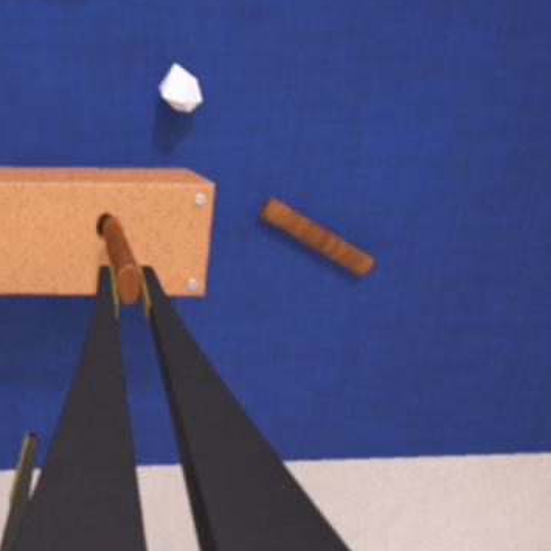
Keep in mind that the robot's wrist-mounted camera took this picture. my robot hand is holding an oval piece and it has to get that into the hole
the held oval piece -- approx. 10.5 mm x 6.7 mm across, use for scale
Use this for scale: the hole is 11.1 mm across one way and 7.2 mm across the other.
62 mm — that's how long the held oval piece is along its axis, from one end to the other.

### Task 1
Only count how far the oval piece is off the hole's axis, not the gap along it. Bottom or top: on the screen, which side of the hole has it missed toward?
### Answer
top
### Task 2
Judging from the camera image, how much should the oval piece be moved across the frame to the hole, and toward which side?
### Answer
1.8 mm toward the left
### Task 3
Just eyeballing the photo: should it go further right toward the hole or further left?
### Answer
It should go further left.
